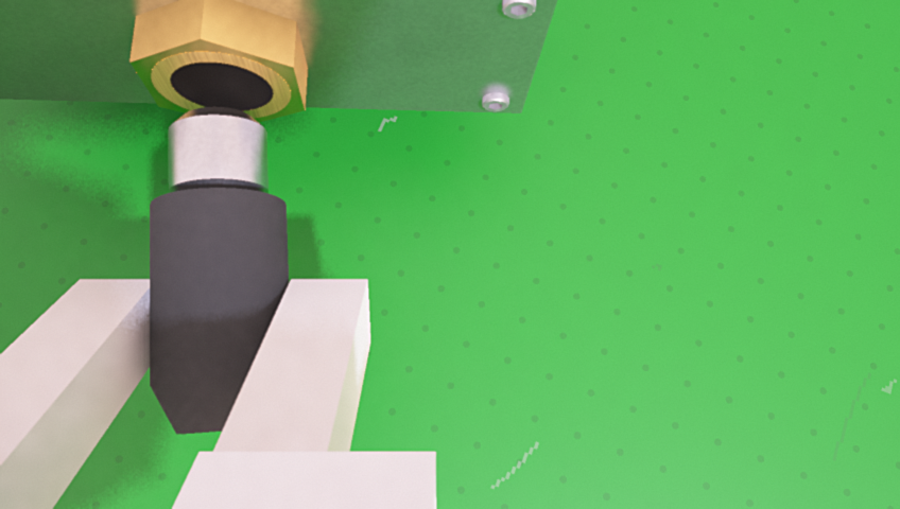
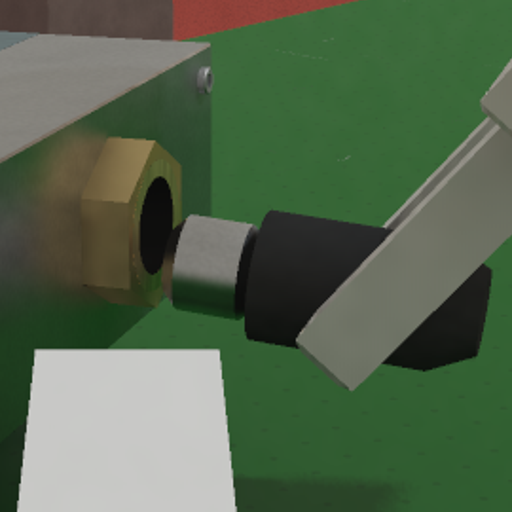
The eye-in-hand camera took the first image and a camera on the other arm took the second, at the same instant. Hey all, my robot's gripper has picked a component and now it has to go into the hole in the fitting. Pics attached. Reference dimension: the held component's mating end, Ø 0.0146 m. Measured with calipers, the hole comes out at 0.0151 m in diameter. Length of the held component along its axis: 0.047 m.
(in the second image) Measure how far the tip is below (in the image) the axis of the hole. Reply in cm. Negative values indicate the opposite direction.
+0.50
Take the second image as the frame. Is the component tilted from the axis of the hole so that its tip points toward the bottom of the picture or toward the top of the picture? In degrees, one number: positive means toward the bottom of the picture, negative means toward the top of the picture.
-4
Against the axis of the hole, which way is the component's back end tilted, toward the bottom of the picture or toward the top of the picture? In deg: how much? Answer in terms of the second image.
down, 4 deg
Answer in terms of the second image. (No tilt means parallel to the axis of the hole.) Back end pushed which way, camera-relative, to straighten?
Toward the camera.
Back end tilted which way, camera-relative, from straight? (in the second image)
Away from the camera.
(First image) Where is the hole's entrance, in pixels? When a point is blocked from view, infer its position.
(222, 87)
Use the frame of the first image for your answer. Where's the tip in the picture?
(218, 119)
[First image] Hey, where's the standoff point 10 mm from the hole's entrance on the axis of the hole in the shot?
(216, 148)
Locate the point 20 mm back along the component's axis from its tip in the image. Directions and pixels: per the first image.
(220, 244)
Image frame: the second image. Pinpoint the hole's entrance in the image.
(156, 225)
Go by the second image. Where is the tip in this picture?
(171, 259)
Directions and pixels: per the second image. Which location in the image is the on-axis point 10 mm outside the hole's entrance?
(218, 231)
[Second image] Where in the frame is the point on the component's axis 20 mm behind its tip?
(299, 281)
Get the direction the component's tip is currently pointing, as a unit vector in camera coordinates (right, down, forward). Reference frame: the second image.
[-0.96, -0.17, 0.24]
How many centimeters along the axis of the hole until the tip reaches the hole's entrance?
0.29 cm
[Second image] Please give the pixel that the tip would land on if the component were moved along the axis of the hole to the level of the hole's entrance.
(153, 258)
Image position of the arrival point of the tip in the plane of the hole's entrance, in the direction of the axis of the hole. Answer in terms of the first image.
(219, 102)
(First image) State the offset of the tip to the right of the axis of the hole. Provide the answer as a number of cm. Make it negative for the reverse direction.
-0.02
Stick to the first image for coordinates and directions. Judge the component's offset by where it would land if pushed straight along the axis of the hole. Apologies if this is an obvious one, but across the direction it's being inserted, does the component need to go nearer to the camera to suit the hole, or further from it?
nearer
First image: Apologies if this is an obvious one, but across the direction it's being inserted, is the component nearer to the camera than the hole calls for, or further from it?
further
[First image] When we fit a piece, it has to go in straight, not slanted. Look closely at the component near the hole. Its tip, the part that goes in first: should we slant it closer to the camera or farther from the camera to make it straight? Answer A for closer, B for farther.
B
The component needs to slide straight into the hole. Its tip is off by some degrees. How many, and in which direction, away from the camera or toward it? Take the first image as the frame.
4 degrees, toward the camera.
